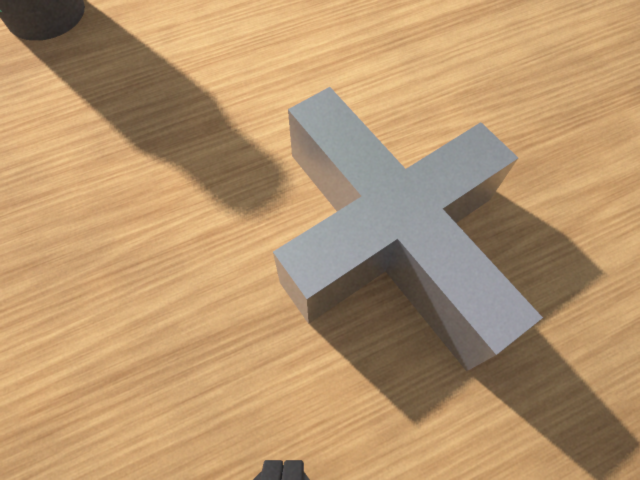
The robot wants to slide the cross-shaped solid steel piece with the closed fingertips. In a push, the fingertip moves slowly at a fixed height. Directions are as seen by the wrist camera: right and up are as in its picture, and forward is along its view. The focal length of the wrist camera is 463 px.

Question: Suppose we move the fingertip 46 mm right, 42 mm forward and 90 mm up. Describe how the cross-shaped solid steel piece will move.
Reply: It slides along with almost no turn.

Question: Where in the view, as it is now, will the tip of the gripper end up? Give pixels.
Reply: (412, 179)

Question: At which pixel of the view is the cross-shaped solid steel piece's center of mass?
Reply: (395, 222)
